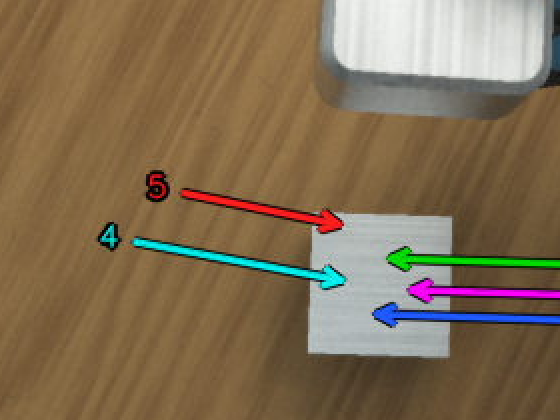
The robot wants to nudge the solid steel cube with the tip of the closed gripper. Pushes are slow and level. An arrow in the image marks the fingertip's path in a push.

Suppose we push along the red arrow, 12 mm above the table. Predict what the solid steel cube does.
It slides, and turns clockwise by about 45° (seen from above).
